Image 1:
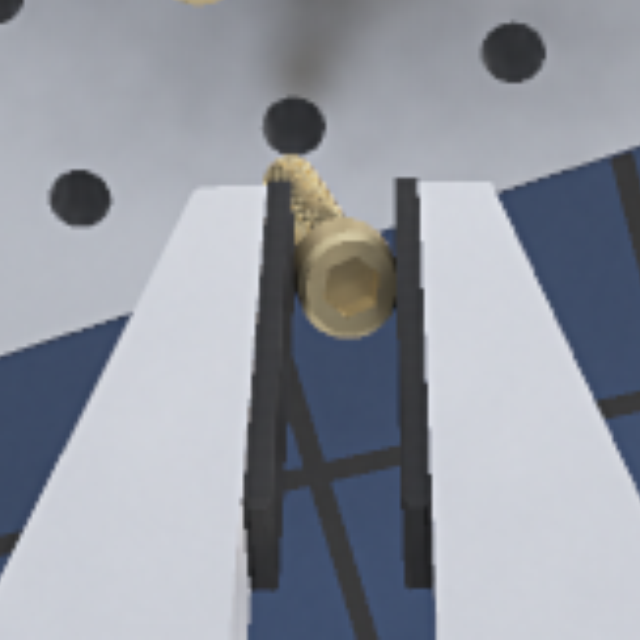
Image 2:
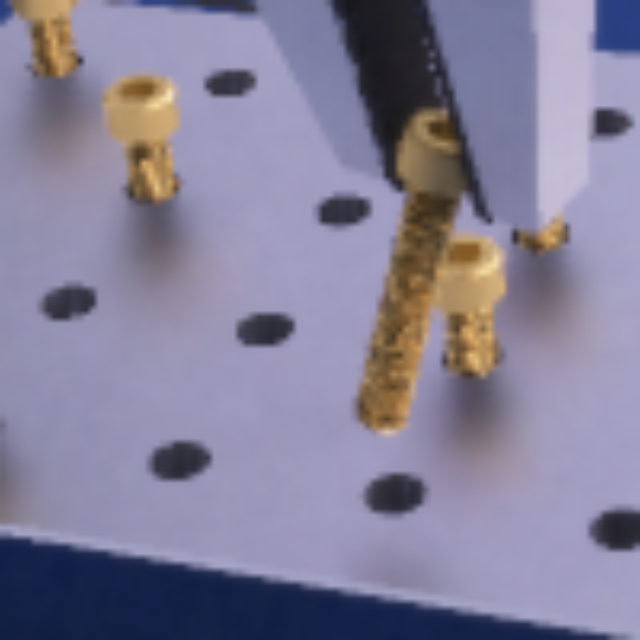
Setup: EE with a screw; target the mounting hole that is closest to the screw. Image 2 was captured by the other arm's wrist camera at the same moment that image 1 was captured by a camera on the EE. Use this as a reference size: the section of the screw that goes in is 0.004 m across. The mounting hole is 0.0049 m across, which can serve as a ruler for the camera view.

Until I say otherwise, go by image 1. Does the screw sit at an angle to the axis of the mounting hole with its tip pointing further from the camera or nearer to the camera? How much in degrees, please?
further, 14°
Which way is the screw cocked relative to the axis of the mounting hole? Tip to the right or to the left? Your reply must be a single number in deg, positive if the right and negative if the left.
-10
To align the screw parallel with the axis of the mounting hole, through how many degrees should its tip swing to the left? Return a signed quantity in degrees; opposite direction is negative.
-10
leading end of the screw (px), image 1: [289, 182]
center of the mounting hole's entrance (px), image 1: [293, 126]
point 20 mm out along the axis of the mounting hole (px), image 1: [279, 262]
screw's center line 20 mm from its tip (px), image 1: [338, 263]
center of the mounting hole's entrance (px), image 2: [395, 494]
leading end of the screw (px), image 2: [379, 418]
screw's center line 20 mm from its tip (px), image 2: [435, 187]
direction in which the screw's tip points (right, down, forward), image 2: [-0.19, 0.85, 0.49]
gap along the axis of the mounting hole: 8 mm
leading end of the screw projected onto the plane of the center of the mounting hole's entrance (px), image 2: [389, 499]
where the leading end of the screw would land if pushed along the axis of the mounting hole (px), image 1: [294, 135]
